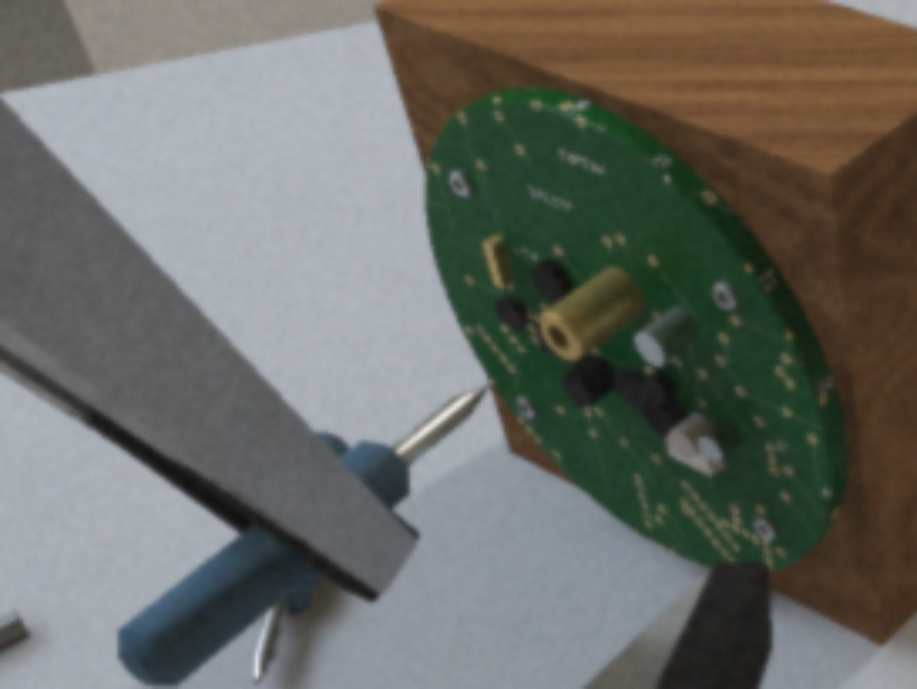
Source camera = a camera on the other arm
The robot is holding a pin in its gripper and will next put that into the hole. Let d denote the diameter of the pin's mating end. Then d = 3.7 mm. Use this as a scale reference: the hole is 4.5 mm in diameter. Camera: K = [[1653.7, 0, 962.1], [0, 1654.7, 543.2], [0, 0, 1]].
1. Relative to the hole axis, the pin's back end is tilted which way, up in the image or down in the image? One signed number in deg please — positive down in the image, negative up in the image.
+3

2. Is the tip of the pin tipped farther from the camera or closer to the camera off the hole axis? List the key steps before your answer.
If it were straight, the pin would be seen about 64° from end-on
It's seen about 61° from end-on
Its back end leans 64 - 61 = 3° closer to the camera, so its tip points farther from the camera
Answer: farther

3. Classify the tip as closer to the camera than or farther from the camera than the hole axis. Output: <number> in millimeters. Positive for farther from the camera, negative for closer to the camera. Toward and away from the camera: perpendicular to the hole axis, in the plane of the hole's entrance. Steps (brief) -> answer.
Tip at (487,386), hole at (558,337)
Gap along the axis ≈ 15.5 mm
Pushed straight in, it lands at (564,331)
Its miss has a component of 8.6 px closer to the camera
Scale that way ≈ 3.19 px/mm
Offset = 8.6 / 3.19 = 2.7 mm
Answer: -2.7

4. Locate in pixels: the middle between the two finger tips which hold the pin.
(340,541)

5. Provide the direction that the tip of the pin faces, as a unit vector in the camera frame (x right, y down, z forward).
[0.52, -0.61, 0.60]

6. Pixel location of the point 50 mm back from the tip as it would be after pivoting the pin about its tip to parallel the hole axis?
(195,592)
